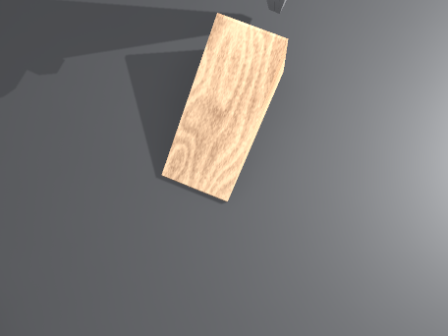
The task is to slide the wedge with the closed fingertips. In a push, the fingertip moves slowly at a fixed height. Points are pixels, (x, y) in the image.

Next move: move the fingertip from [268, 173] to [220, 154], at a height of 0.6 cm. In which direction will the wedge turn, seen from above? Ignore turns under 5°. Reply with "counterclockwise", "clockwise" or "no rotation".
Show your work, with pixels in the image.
In the image, it goes mostly left.
The center of mass is at [232, 94]. Projected to the push's height, it's at [232, 100].
The push's line passes below the center of mass.
Pushing left, below the center of mass, turns it clockwise.
Answer: clockwise
